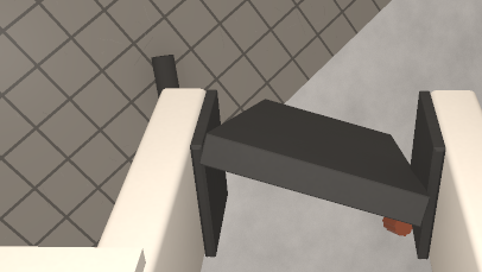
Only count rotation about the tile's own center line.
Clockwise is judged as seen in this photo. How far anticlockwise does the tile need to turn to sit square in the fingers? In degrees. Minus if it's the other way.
+15.3
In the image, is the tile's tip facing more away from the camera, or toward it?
Away
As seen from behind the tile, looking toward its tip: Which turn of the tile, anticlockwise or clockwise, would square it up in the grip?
Anticlockwise
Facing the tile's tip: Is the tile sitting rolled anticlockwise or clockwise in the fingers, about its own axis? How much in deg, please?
Anticlockwise, 15.3°
